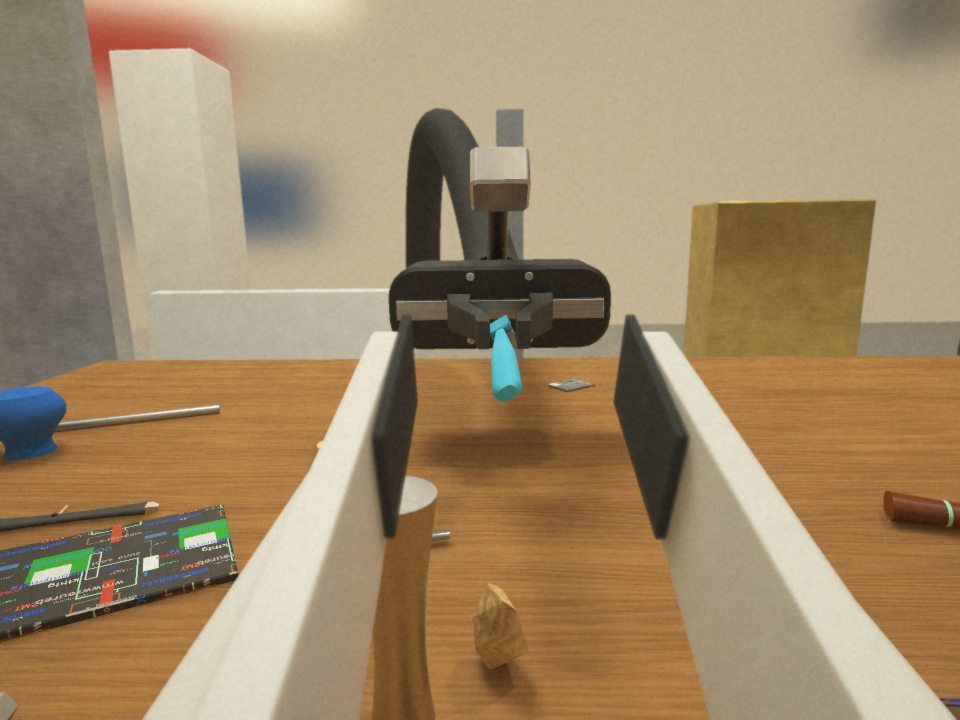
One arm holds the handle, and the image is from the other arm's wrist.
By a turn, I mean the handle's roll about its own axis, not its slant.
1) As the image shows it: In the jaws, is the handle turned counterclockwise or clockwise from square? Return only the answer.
counterclockwise
